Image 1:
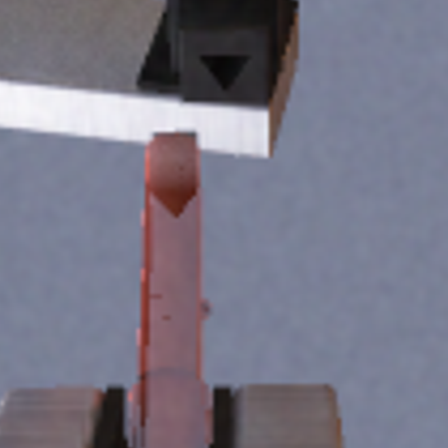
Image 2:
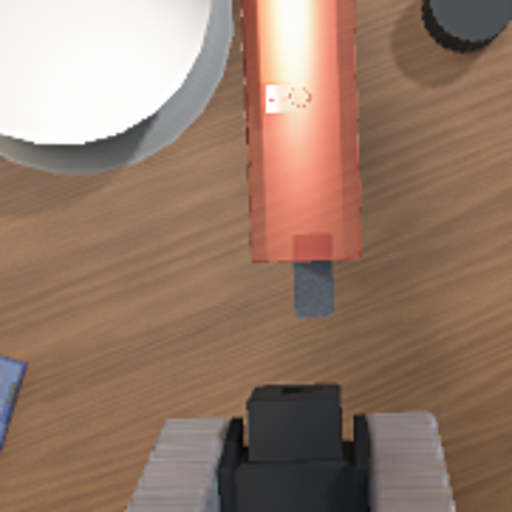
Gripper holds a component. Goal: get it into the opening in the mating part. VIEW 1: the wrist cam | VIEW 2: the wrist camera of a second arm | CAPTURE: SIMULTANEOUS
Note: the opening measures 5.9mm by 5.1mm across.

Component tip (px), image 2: [309, 316]
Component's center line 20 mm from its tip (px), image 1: [173, 272]
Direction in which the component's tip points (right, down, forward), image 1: [-0.02, -0.70, 0.71]
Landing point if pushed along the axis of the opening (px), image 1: [177, 85]
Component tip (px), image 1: [175, 140]
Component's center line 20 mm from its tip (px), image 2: [302, 140]
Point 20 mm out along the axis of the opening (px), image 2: [289, 224]
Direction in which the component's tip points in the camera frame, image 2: [0.03, 0.99, 0.09]
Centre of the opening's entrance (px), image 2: [295, 390]
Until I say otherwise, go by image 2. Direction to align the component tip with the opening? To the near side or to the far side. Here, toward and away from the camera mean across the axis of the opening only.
Far side
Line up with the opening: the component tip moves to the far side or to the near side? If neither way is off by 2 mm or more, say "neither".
Far side
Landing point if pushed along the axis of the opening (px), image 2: [311, 397]
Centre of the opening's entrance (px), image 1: [225, 68]
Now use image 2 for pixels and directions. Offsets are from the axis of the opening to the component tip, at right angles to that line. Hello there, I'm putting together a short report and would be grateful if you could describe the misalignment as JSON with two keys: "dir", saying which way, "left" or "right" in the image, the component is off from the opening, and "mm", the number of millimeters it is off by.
{"dir": "right", "mm": 2}
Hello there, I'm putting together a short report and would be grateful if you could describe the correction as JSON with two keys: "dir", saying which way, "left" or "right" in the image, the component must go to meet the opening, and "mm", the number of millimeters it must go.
{"dir": "left", "mm": 2}
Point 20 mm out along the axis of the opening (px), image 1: [224, 190]
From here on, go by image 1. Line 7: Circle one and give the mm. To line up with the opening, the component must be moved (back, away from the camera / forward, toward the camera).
Forward, toward the camera, 2 mm
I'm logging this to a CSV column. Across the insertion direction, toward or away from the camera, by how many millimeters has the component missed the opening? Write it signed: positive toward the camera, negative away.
-2
